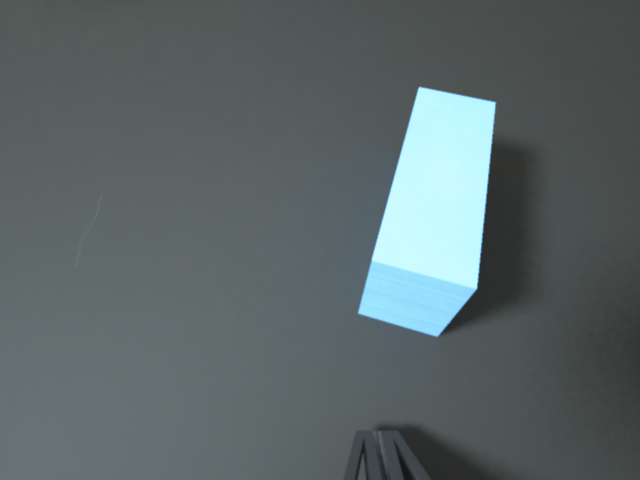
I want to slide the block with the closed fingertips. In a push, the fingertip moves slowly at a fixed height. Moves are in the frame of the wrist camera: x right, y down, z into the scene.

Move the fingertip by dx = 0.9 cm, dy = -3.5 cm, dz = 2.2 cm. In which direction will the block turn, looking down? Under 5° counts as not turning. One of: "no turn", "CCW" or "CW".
no turn

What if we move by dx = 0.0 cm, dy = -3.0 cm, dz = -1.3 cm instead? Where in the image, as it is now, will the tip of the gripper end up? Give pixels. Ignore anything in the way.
(385, 327)
